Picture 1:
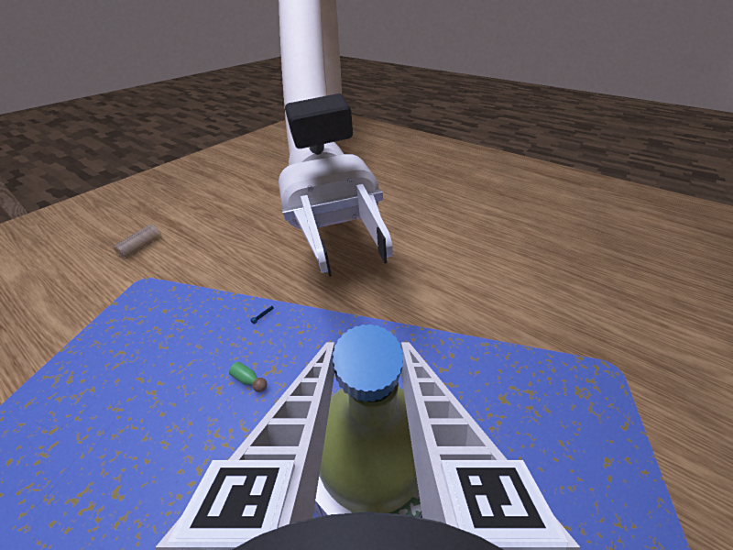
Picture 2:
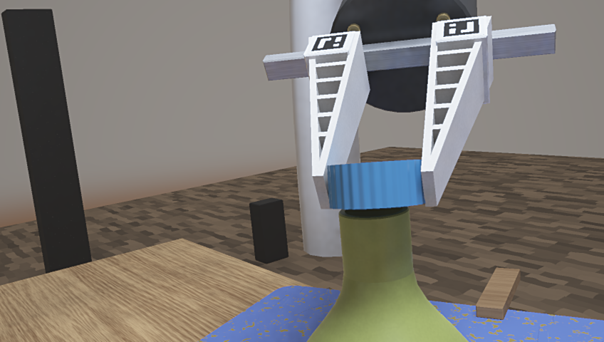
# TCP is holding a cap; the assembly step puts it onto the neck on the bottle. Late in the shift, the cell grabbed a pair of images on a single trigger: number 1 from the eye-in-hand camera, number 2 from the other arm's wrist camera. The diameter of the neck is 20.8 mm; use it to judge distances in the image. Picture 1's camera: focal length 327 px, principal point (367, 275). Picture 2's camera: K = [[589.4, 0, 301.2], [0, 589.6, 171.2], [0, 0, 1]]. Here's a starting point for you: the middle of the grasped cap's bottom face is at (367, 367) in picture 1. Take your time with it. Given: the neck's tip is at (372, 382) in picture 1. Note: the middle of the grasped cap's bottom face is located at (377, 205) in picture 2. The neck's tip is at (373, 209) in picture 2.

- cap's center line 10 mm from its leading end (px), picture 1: (368, 358)
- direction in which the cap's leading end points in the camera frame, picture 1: [-0.02, 0.61, 0.79]
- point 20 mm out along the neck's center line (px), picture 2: (368, 142)
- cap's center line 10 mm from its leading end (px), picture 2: (375, 170)
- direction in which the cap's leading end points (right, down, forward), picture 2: [0.06, 1.00, 0.00]
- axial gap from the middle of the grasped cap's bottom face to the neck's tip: 2 mm
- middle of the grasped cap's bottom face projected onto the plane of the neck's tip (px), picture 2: (377, 213)
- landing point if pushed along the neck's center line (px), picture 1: (367, 371)

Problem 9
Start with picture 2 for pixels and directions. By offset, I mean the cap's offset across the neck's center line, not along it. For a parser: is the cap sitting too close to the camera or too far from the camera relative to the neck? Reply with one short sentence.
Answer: It is too close to the camera.

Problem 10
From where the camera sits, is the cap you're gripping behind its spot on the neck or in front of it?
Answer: In front

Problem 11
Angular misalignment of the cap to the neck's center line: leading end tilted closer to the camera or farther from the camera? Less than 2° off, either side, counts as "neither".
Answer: closer

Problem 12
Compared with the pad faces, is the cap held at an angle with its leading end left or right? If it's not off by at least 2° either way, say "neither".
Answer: neither

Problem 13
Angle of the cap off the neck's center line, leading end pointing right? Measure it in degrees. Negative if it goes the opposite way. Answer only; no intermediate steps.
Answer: -1

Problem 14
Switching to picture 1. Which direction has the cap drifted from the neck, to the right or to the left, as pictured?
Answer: It has drifted to the left.

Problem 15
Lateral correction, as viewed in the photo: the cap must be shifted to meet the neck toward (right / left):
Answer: Right
